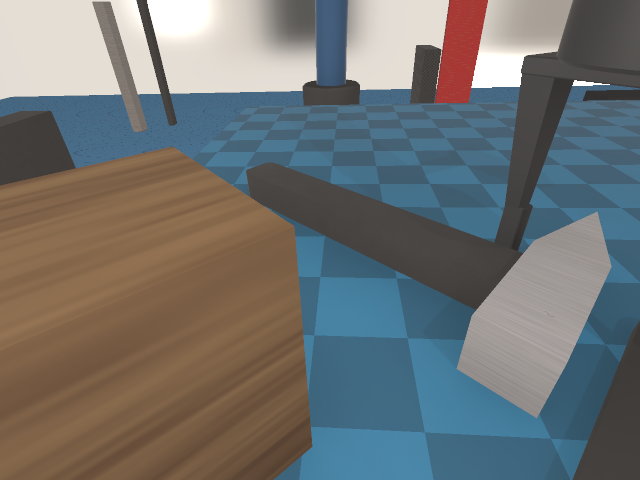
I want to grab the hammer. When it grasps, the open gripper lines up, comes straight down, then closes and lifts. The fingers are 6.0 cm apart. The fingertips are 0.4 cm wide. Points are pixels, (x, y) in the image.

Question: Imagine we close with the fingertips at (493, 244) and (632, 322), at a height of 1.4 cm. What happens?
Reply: It's held firmly, and lifts cleanly.

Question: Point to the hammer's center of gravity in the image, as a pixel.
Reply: (518, 288)
